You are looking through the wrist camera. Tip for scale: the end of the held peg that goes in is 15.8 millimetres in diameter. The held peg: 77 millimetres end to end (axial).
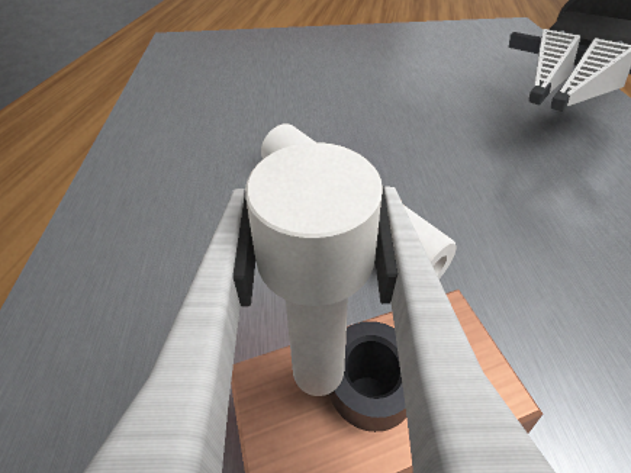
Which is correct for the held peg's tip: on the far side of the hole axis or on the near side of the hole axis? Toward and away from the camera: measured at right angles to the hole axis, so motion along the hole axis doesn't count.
Near side
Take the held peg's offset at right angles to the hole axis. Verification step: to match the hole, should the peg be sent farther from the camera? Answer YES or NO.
YES
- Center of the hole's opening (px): [373, 365]
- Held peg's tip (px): [318, 368]
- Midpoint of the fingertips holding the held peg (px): [314, 200]
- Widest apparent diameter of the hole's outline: 57 px
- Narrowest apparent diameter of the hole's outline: 52 px
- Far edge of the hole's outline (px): [373, 339]
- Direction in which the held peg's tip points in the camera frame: [0.01, 0.80, 0.60]
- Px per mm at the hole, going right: 3.3
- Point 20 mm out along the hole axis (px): [378, 331]
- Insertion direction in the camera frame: [0.01, 0.80, 0.60]
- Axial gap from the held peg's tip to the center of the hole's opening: 0.10 cm
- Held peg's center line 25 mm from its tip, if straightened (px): [317, 324]
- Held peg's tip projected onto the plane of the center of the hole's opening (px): [318, 369]
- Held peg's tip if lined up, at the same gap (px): [373, 363]
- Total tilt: 0.0°
